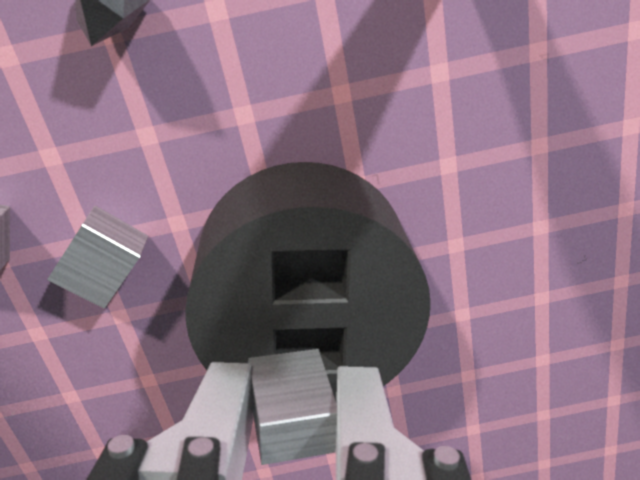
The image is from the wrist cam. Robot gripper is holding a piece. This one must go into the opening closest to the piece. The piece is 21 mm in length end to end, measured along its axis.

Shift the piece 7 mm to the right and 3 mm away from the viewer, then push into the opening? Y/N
No. Swing the piece's back end 8 degrees to the left and 5 degrees toward the viewer, pivoting on its leading end. Then make that move, and guide it straight in.
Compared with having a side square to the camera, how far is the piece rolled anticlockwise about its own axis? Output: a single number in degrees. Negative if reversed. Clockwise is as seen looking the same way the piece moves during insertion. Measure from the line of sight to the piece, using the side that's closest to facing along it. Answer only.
-10
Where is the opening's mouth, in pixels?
[310, 351]
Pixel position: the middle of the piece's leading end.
[283, 372]
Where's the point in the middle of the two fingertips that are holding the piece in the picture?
[294, 396]
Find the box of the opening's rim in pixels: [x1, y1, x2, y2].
[275, 329, 344, 373]
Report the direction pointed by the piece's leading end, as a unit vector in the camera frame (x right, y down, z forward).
[-0.22, -0.51, 0.83]
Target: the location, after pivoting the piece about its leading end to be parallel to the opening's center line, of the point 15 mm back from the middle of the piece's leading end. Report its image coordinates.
[285, 415]
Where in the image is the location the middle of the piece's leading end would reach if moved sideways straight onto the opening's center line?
[313, 379]
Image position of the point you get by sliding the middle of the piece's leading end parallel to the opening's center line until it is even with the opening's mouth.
[282, 345]
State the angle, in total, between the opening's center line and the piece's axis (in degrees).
9
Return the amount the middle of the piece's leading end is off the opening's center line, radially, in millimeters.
8
